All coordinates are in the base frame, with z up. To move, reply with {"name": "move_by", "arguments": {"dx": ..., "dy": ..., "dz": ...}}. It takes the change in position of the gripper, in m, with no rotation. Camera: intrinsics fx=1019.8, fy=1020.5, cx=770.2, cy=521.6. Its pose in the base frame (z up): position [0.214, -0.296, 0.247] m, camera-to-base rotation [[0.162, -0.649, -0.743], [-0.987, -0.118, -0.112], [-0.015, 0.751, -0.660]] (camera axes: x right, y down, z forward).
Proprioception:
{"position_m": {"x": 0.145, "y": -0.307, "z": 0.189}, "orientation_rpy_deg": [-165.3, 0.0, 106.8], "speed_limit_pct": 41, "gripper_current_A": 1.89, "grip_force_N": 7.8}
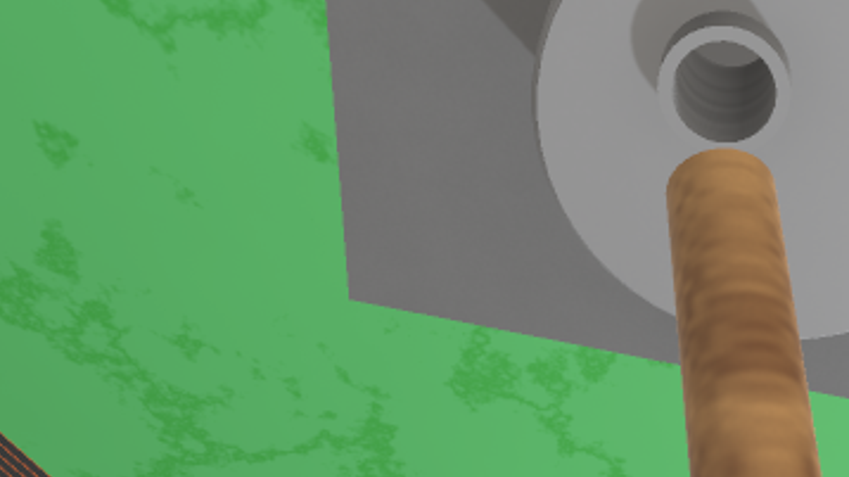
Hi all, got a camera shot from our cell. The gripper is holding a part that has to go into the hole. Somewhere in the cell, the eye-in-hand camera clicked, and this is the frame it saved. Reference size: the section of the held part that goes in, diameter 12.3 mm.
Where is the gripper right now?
{"x": 0.145, "y": -0.307, "z": 0.189}
